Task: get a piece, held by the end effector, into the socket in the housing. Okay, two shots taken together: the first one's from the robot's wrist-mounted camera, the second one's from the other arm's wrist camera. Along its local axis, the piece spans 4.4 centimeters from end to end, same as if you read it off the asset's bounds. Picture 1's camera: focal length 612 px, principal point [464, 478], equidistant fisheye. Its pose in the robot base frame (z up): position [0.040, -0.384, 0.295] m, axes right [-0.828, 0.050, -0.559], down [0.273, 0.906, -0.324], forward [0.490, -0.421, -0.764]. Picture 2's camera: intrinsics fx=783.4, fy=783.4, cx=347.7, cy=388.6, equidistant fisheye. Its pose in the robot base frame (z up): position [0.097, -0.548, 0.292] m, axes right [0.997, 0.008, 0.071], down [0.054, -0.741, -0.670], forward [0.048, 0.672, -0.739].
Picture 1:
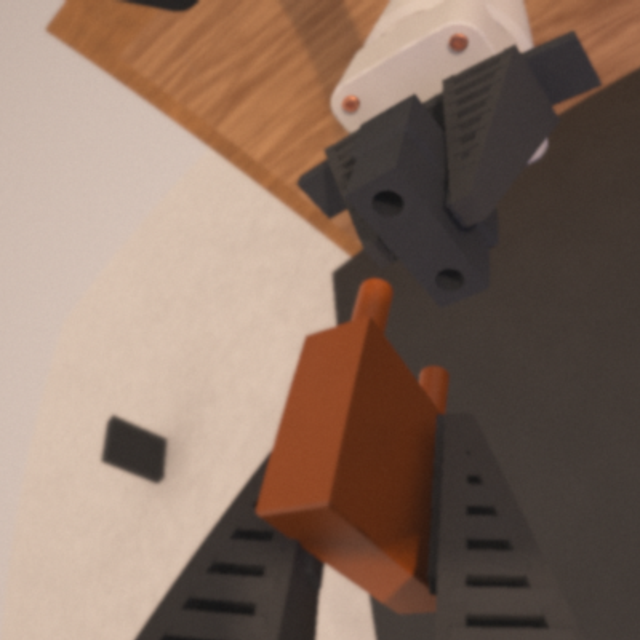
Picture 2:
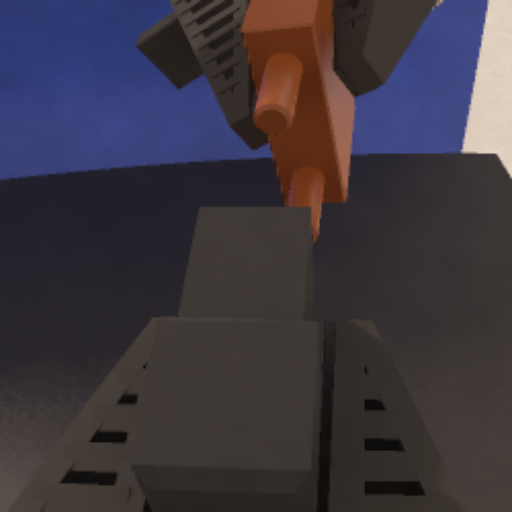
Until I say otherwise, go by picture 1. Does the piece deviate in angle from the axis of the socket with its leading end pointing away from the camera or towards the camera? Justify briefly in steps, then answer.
If it were straight, the piece would be seen about 45° from end-on
It's seen about 46° from end-on
Its back end leans 46 - 45 = 1° away from the camera, so its leading end points towards the camera
Answer: Towards
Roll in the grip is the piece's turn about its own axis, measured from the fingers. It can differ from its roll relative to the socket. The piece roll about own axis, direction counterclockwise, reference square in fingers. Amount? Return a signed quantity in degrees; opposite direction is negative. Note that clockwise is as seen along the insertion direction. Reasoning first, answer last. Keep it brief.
Across its leading end, its midline runs from [394, 337] to [421, 330]
Square in the fingers, that would run from [393, 332] to [422, 334]
So it's rolled about 25° counterclockwise
Answer: 25
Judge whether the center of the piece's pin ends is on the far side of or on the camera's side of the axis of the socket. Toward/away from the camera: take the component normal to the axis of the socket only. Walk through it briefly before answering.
Picture 1: leading end at [408, 333], socket at [420, 243]
Picture 2: leading end at [287, 182], socket at [265, 308]
Let g be the gap along the axis, d the offset away from picture 1's camera, and s the offset to the right in picture 1
s ≈ 0.1 mm
In picture 1 it looks 15.9 mm out along the axis: 0.59 g + 0.81 d = 15.9
In picture 2 it looks 18.6 mm out along the axis: 0.78 g - 0.42 d - 0.47 s = 18.6
Solving: g = 24.8 mm, d = 1.6 mm
Answer: Far side
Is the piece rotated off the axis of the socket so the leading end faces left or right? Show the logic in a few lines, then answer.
Leading end at [408, 333]
30 mm back along its center line: [383, 481]
If it were straight, that would be at [389, 479]
The difference has a component of 6.5 px left
At about 6.87 px/mm, that's 6.5 / 6.87 = 0.9 mm
Its back end leans asin(0.9 / 30) = 2° that way, so its leading end points right
Answer: Right
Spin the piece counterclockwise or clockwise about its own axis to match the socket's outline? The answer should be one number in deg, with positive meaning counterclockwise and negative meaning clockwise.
8
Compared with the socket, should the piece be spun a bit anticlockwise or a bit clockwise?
anticlockwise
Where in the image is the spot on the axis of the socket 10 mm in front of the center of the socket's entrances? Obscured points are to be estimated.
[415, 273]
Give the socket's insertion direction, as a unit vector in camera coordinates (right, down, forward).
[0.03, -0.85, 0.53]
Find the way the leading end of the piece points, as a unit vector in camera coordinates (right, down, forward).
[0.07, -0.86, 0.51]
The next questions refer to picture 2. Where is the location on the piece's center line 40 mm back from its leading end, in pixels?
[312, 42]
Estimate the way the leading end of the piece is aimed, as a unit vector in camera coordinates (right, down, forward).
[-0.06, 0.83, -0.55]
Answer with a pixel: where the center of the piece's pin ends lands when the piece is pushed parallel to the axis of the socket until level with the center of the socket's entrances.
[273, 314]
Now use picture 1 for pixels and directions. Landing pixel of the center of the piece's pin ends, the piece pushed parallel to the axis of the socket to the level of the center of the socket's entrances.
[419, 249]
